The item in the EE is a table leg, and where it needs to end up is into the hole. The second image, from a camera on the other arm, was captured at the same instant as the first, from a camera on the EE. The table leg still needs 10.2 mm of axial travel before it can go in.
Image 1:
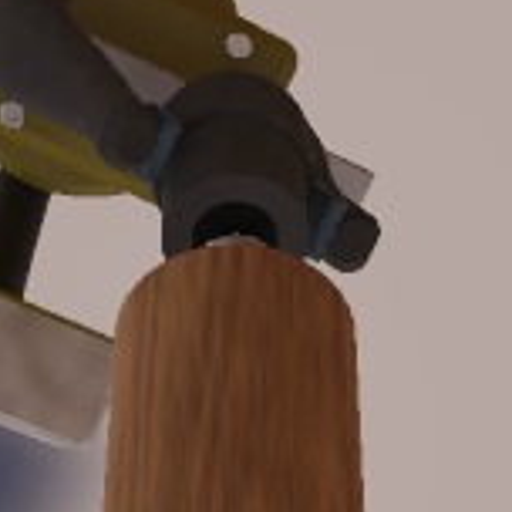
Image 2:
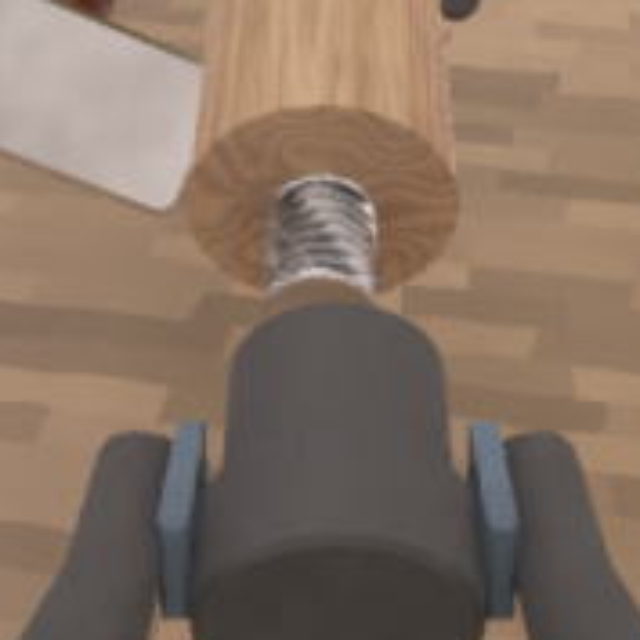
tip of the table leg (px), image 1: (235, 268)
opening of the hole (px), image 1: (235, 240)
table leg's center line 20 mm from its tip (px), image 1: (234, 389)
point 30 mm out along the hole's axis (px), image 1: (242, 397)
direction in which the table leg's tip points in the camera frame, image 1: [0.02, -0.69, 0.72]
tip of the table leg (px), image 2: (320, 312)
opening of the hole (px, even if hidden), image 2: (337, 380)
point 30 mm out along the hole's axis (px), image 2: (336, 151)
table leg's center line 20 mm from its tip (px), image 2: (323, 156)
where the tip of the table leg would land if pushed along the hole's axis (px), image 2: (319, 399)
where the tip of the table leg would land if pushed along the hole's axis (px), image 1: (233, 221)
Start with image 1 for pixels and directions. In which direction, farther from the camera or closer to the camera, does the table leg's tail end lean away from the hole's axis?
farther
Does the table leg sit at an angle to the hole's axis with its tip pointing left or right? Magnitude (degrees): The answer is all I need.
2 deg right
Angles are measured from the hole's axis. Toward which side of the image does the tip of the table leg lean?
Right
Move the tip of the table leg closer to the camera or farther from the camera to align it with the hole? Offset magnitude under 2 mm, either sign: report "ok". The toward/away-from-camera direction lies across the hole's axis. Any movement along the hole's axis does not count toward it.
farther
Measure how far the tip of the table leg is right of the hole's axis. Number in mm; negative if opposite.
0
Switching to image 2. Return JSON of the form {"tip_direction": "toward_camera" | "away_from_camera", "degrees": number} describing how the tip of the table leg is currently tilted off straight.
{"tip_direction": "away_from_camera", "degrees": 4}
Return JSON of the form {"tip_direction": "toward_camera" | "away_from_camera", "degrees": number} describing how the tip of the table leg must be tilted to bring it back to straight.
{"tip_direction": "toward_camera", "degrees": 4}
